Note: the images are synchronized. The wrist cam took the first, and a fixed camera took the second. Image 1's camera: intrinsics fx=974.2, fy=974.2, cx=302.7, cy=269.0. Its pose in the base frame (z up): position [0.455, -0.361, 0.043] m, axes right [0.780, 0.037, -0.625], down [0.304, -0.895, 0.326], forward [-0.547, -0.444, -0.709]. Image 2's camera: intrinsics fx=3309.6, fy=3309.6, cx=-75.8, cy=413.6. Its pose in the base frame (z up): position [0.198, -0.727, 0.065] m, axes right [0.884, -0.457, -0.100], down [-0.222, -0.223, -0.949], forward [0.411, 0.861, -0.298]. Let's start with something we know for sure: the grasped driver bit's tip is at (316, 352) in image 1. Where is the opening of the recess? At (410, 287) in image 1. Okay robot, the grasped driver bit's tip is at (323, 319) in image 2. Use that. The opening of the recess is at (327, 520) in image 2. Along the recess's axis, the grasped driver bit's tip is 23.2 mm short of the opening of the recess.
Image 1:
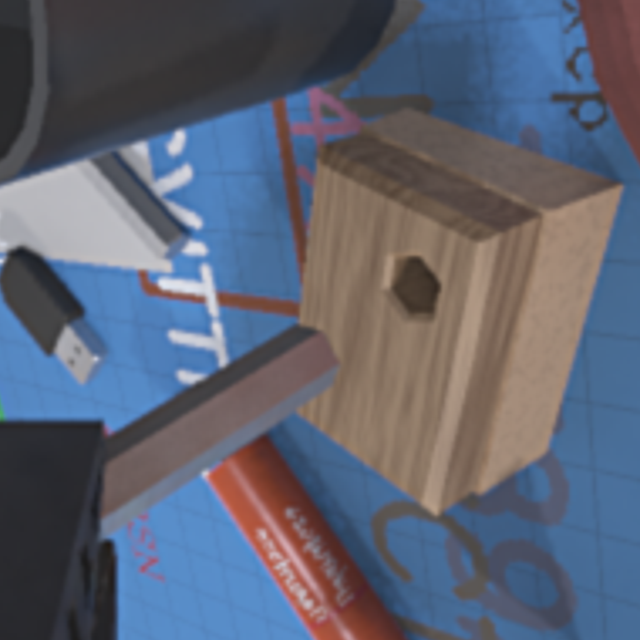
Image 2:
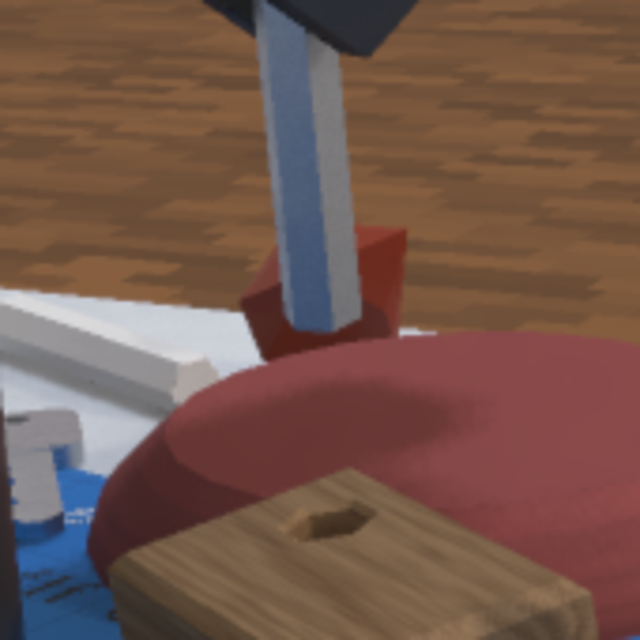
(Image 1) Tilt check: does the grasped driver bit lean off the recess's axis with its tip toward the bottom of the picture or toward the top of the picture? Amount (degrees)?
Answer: up, 6°
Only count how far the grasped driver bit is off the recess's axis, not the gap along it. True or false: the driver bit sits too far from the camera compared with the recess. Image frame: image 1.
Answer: False
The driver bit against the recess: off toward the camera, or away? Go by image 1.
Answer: toward the camera
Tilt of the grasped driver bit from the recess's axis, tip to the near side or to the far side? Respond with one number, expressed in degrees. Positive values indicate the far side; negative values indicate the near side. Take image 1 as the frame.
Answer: -3
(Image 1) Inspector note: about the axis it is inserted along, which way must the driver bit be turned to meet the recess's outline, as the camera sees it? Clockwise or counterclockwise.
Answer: counterclockwise
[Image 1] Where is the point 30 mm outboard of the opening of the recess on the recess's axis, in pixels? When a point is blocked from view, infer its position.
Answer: (252, 356)
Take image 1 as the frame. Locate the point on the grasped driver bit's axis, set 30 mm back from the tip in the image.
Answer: (121, 476)
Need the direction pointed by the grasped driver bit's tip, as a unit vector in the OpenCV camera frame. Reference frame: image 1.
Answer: [0.70, -0.39, 0.60]
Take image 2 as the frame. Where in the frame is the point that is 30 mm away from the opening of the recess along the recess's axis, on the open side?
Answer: (280, 276)
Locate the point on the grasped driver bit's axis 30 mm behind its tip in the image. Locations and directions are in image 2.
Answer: (299, 70)
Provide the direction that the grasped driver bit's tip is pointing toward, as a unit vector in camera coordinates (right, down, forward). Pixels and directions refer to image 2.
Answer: [0.14, 0.89, 0.43]
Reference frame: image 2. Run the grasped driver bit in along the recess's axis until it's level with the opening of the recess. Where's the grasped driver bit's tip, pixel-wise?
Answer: (359, 506)
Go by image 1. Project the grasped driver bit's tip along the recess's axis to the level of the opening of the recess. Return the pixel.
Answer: (434, 297)
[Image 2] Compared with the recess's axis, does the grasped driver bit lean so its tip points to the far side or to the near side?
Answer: far side
